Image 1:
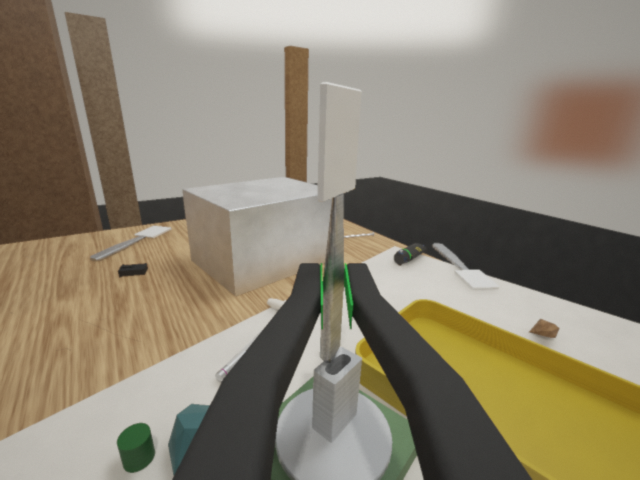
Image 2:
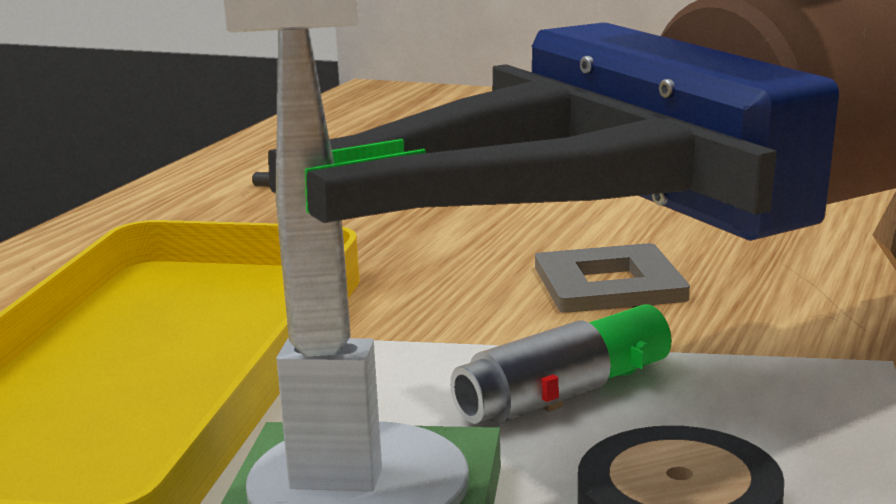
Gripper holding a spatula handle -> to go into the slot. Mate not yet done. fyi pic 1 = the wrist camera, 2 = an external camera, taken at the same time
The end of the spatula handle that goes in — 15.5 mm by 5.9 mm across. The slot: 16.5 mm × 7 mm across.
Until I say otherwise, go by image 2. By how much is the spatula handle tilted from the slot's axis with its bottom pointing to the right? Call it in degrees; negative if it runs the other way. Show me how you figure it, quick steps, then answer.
Bottom at (321, 352)
50 mm back along its center line: (304, 161)
If it were straight, that would be at (305, 161)
The difference has a component of 0.8 px to the left
At about 4.23 px/mm, that's 0.8 / 4.23 = 0.2 mm
Its top leans asin(0.2 / 50) = 0° that way
Final answer: 0
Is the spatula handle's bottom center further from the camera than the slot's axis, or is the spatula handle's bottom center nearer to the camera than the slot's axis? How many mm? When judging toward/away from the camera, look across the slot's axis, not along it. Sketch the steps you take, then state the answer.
Image 2: bottom at (321, 352), slot at (325, 348)
Image 1: bottom at (329, 357), slot at (338, 364)
Let g be the gap along the axis, d the offset away from image 2's camera, and s the offset to the right in image 2
s ≈ -1.3 mm
In image 2 it looks -0.9 mm out along the axis: 0.91 g + 0.41 d = -0.9
In image 1 it looks -4.4 mm across the axis (right is positive): 0.94 d - 0.34 s = -4.4
Solving: g = 1.3 mm, d = -5.2 mm
Final answer: 5.2 mm nearer
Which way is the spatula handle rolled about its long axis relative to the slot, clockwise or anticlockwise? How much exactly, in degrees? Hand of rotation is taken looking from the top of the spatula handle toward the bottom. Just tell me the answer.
11° anticlockwise
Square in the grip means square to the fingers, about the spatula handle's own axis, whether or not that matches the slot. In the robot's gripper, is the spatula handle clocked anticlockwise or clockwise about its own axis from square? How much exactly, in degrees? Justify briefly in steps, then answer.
Across its bottom, its midline runs from (302, 353) to (339, 351)
Square in the fingers, that would run from (304, 357) to (337, 348)
So it's rolled about 29° clockwise
Final answer: 29° clockwise
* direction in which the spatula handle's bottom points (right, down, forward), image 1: [-0.03, 0.93, 0.35]
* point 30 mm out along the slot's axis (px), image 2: (316, 237)
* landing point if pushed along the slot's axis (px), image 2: (321, 357)
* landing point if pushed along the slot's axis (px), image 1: (329, 359)
